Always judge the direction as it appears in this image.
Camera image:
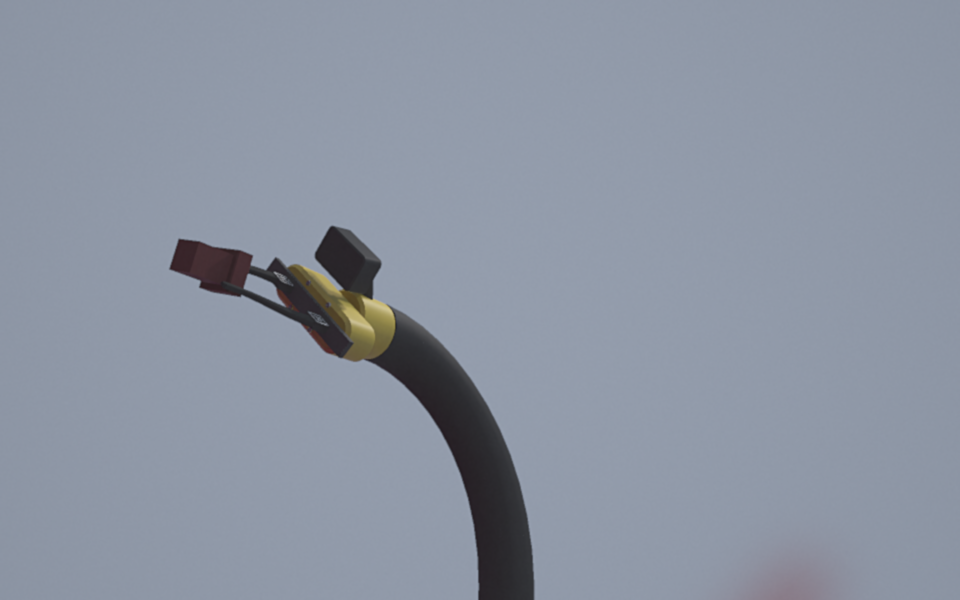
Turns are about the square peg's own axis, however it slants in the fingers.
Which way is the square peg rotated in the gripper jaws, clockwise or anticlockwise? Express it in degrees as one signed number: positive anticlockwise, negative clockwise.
28.8
